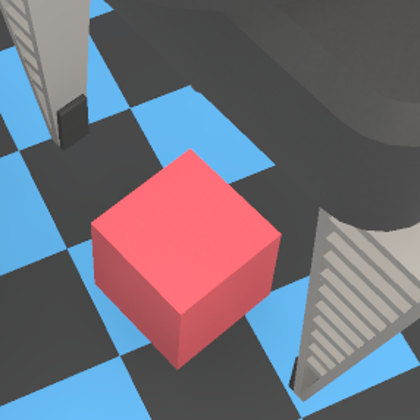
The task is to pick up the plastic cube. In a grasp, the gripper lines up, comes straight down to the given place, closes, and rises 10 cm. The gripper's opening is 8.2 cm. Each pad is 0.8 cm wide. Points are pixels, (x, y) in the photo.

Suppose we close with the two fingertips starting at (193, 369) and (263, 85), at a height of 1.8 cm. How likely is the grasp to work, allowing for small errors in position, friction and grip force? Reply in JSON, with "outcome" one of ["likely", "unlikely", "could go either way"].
{"outcome": "unlikely"}
